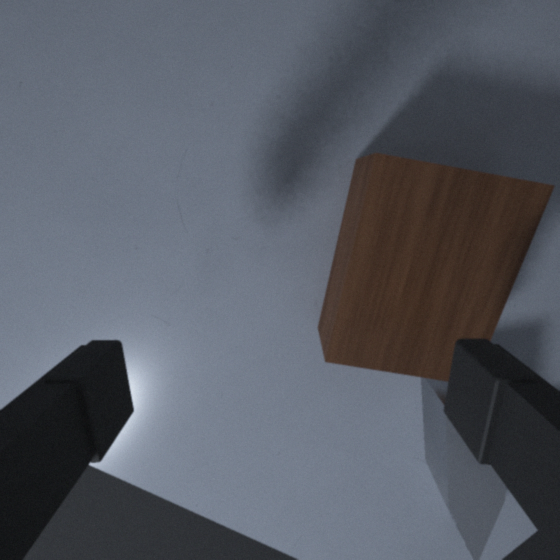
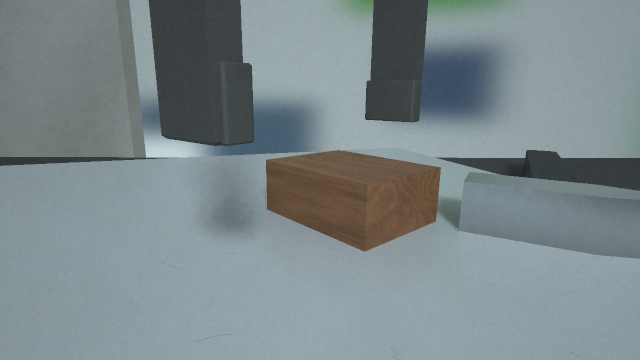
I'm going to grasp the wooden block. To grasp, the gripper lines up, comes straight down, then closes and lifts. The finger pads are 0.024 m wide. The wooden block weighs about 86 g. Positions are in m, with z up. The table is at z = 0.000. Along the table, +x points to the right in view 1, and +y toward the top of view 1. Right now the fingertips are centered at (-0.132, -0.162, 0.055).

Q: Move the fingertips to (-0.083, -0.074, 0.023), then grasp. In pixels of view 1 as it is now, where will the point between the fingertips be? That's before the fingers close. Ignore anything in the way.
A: (439, 83)

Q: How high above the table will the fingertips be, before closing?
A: 0.023 m

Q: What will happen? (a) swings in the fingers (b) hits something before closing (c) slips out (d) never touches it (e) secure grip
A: d

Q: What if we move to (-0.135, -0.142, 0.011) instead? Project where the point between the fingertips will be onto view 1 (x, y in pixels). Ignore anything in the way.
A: (279, 275)

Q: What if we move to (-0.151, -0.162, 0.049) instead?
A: (229, 364)

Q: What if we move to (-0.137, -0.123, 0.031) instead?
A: (272, 238)

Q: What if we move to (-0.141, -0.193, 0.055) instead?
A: (258, 455)

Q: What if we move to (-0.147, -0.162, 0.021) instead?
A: (251, 327)

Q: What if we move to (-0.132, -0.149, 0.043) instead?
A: (287, 322)

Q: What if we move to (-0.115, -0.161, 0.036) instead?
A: (333, 343)

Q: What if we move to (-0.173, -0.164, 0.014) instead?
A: (193, 325)
